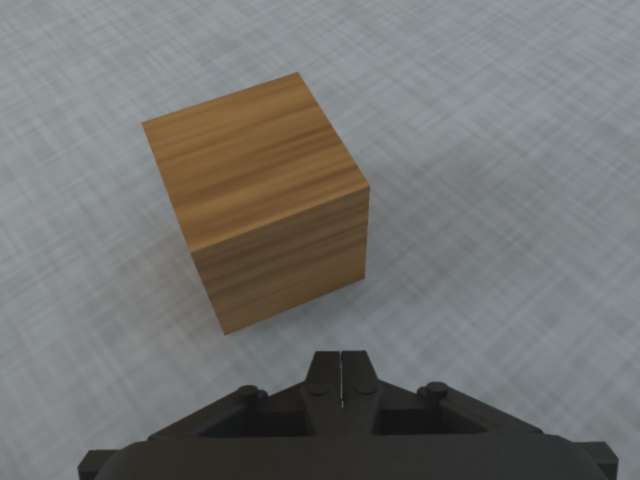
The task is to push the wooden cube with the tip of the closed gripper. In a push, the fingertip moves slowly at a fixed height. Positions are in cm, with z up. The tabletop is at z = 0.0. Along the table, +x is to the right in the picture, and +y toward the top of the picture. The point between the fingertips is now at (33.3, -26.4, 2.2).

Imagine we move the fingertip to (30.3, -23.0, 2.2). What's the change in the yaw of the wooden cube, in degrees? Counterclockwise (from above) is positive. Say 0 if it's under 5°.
-20
